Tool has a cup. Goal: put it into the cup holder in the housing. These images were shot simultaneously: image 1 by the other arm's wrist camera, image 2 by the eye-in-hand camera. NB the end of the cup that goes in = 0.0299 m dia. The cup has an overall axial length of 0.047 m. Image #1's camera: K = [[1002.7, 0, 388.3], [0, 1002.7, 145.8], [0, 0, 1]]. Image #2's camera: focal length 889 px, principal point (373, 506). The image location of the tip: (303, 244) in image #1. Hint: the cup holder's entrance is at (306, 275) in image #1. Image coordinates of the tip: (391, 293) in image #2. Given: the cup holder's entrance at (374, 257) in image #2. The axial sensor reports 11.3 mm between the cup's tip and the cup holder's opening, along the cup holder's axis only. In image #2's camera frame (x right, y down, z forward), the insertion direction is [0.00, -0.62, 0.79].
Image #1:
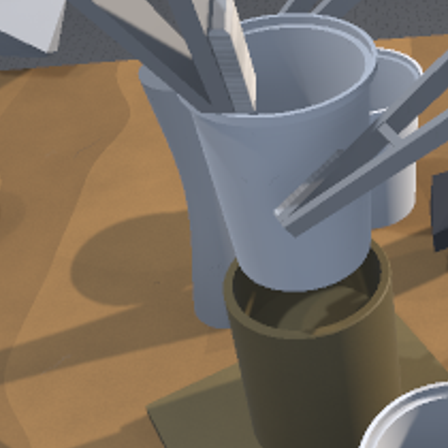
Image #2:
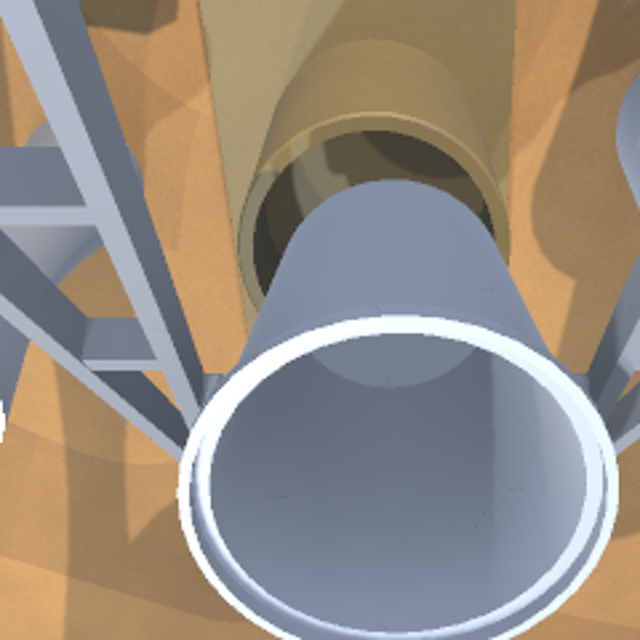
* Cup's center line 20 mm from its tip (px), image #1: (292, 173)
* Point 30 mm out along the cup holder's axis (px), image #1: (290, 172)
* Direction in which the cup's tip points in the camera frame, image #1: [0.07, 0.82, 0.57]
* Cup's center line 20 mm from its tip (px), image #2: (393, 367)
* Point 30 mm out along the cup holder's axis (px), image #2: (373, 359)
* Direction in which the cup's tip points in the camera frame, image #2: [0.00, -0.62, 0.79]
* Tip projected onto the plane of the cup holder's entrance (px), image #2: (389, 259)
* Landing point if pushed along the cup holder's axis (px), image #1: (309, 282)

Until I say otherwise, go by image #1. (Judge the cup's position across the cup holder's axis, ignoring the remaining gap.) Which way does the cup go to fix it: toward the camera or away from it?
Away from the camera, 2.3 mm.

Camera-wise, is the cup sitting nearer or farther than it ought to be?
nearer
